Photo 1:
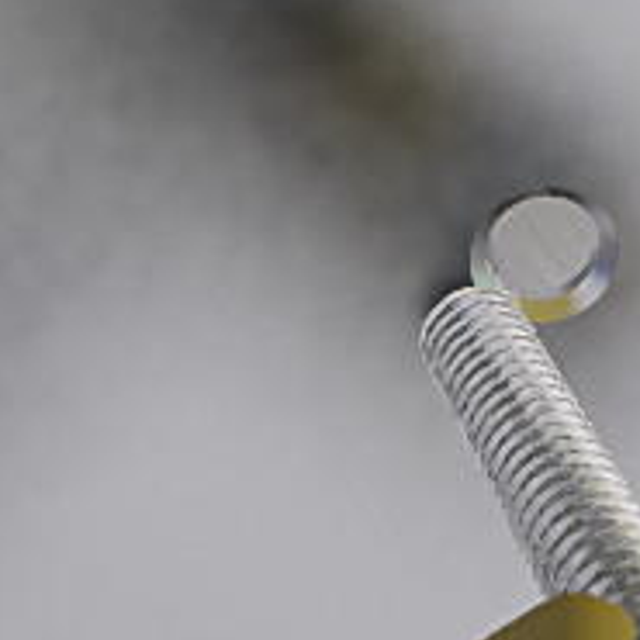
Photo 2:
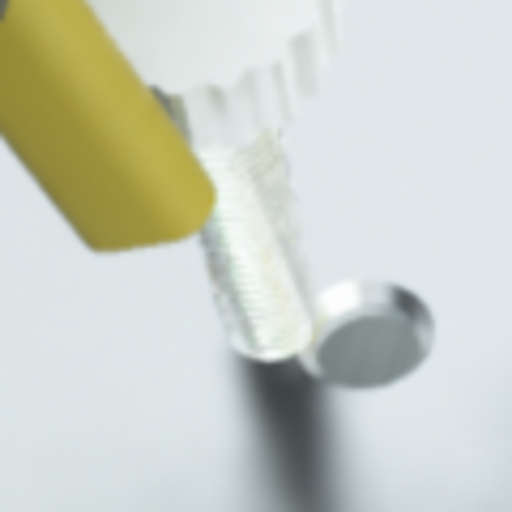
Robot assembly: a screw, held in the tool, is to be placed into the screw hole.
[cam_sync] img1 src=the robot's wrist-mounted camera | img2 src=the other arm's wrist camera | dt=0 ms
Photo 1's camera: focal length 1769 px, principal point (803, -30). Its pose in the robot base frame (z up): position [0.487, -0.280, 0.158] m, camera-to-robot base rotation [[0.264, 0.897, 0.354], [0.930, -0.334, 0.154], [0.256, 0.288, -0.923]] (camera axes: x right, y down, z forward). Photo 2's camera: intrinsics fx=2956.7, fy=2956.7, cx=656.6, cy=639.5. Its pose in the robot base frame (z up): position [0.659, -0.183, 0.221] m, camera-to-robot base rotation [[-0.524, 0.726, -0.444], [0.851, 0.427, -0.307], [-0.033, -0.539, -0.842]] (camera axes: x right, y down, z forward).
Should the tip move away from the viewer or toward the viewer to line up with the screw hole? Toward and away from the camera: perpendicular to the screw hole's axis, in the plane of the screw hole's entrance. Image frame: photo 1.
Toward

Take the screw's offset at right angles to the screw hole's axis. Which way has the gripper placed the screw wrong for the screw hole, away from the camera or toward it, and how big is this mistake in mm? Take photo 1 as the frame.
Away from the camera, 3.8 mm.
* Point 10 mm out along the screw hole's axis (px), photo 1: (562, 318)

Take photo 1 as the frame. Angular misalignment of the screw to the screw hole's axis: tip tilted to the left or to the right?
Left

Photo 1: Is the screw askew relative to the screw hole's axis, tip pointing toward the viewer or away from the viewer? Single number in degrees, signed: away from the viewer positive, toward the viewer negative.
-9

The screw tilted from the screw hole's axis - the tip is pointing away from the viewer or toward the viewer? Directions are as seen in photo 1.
Toward
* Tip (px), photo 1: (469, 328)
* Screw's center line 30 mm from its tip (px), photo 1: (617, 595)
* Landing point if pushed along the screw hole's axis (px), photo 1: (468, 321)
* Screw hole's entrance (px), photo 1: (545, 255)
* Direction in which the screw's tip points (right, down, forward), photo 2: [-0.02, 0.32, 0.95]
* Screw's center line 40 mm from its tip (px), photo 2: (207, 65)
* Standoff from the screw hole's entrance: 1.0 mm
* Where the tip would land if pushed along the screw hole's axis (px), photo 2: (272, 324)
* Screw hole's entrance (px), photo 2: (365, 334)
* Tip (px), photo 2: (270, 316)
